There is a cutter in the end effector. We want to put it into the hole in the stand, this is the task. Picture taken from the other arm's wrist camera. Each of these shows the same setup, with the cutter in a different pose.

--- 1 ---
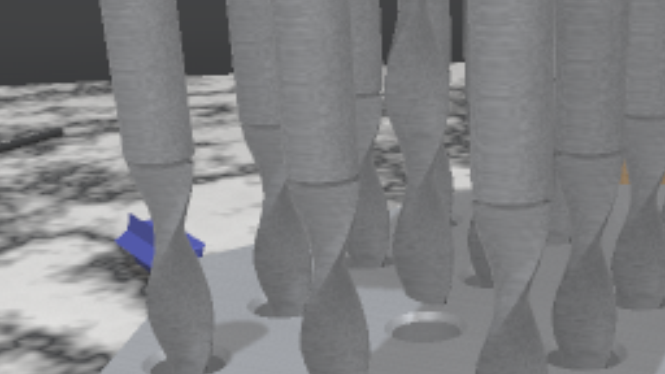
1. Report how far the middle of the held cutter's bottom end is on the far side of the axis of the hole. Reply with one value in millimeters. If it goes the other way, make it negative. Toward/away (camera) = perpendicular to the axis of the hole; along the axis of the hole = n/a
0.2

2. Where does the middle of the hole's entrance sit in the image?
(426, 326)

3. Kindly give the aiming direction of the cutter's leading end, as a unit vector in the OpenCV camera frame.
[0.03, 0.90, 0.44]

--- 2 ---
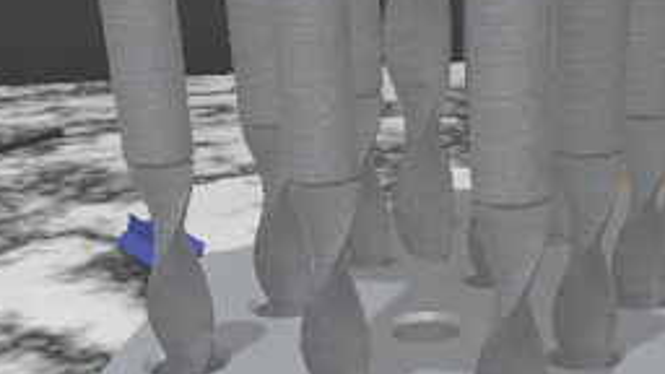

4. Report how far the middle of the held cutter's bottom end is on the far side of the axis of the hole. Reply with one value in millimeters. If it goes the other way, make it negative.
-0.1

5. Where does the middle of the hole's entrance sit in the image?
(426, 326)

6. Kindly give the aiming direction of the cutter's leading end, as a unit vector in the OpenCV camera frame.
[0.03, 0.89, 0.45]

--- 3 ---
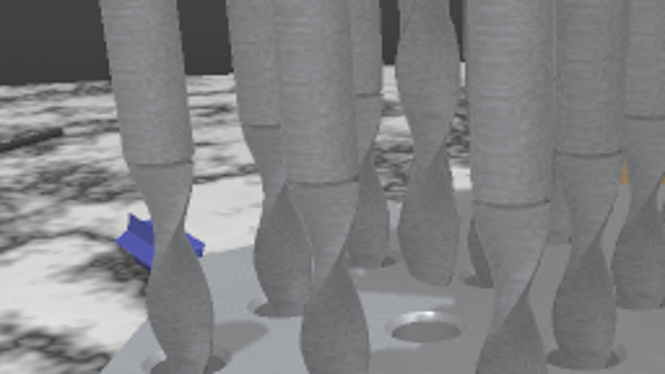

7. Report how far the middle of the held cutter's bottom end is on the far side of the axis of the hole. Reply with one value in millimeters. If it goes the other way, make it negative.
1.3

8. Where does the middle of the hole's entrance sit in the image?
(426, 326)

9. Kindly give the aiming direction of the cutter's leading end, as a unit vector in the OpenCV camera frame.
[-0.01, 0.88, 0.48]

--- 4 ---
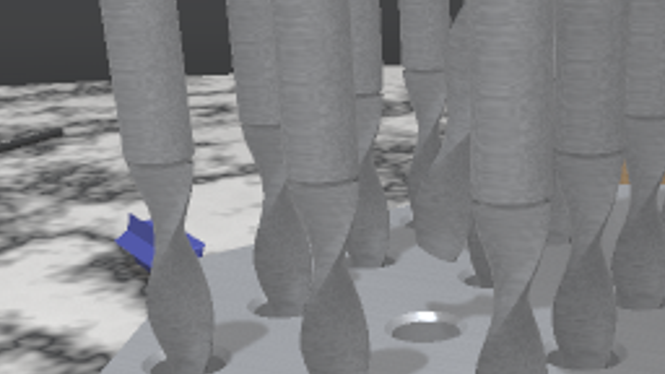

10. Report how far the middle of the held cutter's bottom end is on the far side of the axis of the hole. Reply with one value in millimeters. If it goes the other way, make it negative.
6.0

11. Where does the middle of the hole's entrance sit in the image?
(426, 326)

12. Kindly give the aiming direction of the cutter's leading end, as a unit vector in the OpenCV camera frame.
[-0.20, 0.86, 0.46]

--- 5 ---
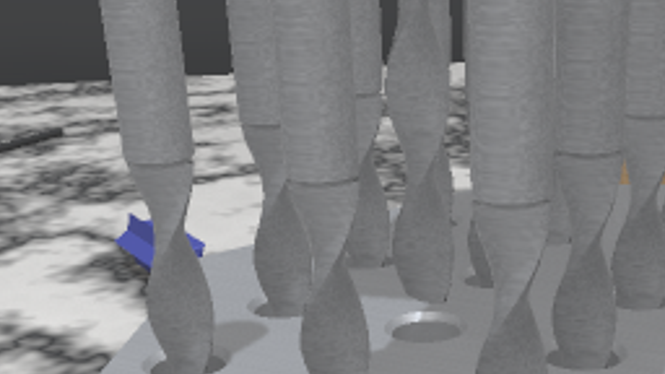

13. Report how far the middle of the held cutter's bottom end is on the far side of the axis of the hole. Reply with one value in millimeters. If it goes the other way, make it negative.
0.0

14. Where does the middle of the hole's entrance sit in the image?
(426, 326)

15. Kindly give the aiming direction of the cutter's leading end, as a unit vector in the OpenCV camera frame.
[0.02, 0.90, 0.44]

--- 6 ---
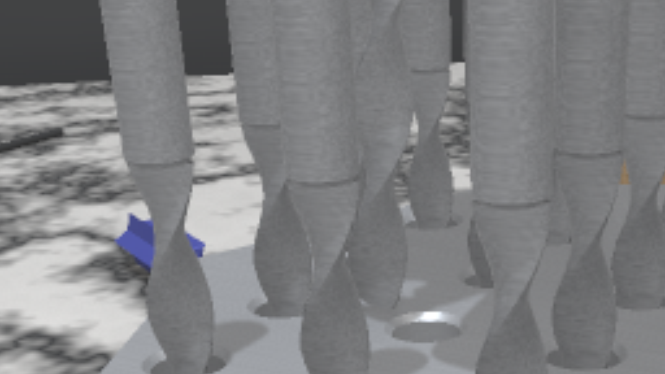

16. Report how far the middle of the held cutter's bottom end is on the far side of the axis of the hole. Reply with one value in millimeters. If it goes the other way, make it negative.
7.2

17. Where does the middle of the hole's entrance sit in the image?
(426, 326)

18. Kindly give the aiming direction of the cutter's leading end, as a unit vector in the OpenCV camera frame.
[-0.06, 0.90, 0.43]

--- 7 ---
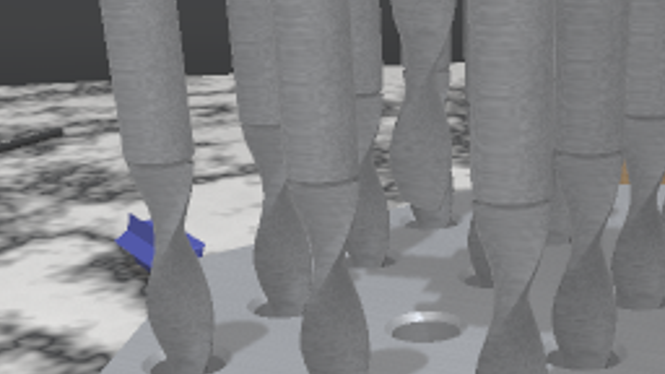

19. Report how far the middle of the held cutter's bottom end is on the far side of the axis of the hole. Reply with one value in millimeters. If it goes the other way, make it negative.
4.6

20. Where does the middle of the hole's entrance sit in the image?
(426, 326)

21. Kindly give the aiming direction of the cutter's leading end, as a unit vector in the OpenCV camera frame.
[-0.03, 0.87, 0.50]
